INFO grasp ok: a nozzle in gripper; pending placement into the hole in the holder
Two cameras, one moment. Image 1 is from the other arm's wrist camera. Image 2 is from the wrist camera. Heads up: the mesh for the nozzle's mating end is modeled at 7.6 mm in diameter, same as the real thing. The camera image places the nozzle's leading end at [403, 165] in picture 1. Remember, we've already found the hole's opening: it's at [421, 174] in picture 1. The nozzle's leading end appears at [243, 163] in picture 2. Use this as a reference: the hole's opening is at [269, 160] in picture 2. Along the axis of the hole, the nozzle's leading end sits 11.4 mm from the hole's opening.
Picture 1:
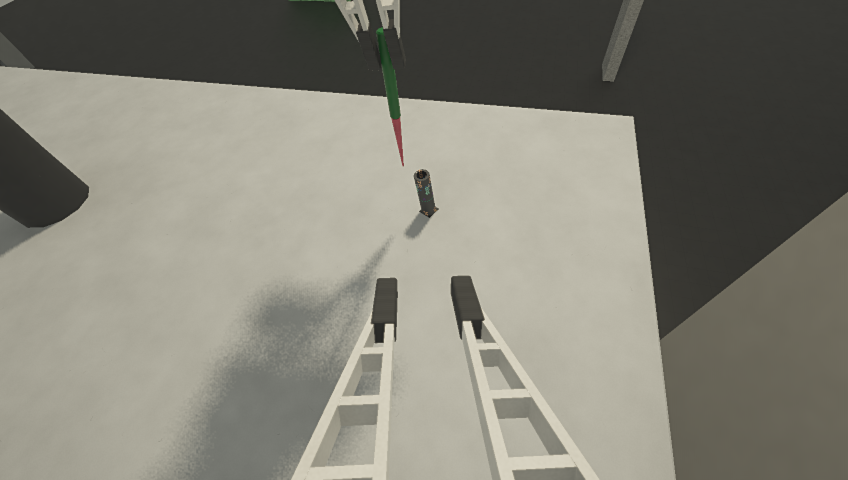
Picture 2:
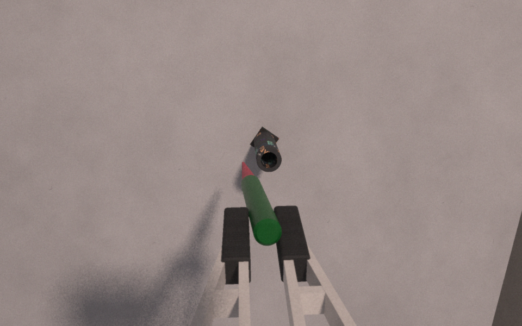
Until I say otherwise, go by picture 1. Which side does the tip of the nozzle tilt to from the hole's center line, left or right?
left
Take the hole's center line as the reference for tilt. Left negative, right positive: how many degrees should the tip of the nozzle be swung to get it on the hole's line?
4°
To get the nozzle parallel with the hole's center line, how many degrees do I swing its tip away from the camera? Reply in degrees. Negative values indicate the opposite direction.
3
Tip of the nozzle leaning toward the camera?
Yes
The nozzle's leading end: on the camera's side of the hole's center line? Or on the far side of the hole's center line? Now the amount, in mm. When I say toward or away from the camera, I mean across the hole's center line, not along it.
far side, 5.5 mm
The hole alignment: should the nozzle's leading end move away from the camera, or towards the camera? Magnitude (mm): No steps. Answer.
towards, 5.5 mm
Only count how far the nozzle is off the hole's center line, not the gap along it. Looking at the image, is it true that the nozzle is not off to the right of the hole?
Yes
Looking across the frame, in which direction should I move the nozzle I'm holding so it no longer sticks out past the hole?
To the right.
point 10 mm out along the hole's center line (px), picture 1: [420, 167]
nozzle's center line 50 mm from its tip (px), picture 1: [396, 119]
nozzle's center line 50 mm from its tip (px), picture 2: [249, 182]
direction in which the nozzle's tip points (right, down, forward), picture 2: [-0.10, -0.18, 0.98]
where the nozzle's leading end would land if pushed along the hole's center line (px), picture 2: [243, 158]
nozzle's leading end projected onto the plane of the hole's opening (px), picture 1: [405, 174]
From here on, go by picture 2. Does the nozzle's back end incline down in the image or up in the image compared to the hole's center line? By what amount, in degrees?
up, 4 degrees
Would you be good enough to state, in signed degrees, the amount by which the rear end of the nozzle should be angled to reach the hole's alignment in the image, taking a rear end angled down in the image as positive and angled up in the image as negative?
+4°
